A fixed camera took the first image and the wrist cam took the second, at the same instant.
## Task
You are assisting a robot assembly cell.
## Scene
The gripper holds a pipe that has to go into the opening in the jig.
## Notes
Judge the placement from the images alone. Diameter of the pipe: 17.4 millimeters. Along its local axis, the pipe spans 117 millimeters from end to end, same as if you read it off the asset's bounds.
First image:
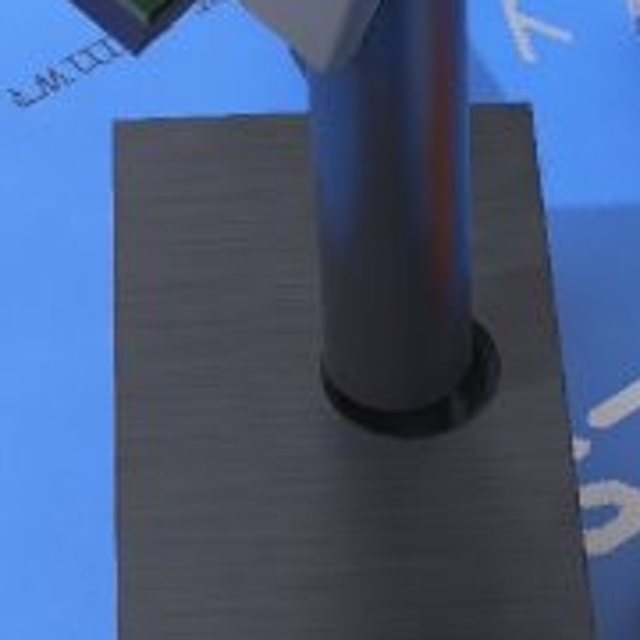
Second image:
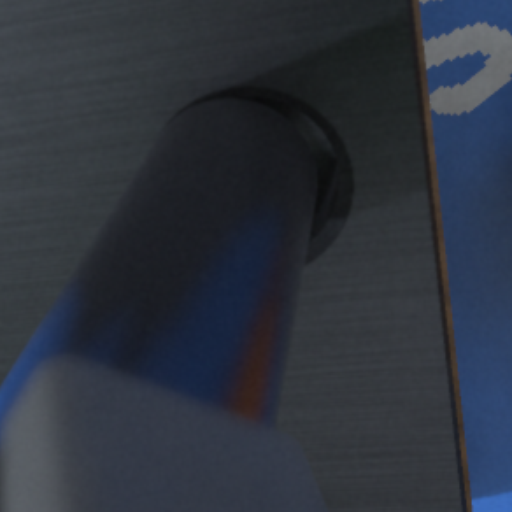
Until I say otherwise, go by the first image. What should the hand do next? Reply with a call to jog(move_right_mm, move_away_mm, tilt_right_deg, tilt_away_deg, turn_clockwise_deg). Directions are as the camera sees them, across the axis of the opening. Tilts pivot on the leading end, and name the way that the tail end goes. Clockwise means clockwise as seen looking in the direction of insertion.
jog(1.5, -1.2, 1, 0, 0)
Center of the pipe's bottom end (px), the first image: [397, 352]
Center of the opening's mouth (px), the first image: [410, 367]
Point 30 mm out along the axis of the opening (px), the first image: [412, 200]
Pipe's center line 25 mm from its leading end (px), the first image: [392, 212]
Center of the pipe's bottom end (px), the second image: [231, 180]
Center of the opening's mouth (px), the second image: [248, 185]
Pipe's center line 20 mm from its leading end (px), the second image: [200, 259]
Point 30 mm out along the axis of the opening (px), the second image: [213, 318]
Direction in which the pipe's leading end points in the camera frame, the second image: [0.25, -0.38, 0.89]
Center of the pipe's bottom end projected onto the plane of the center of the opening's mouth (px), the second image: [232, 175]
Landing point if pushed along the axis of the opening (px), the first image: [397, 359]

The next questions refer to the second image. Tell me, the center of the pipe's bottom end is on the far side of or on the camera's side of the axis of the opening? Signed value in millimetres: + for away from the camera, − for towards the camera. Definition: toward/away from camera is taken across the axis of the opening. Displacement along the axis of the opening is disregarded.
-0.6

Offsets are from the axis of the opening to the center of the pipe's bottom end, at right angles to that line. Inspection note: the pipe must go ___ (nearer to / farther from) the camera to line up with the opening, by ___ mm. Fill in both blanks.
Farther from, 0.6 mm

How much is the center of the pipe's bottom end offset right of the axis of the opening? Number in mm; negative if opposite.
-1.8

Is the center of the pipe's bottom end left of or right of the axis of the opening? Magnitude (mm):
1.8 mm left
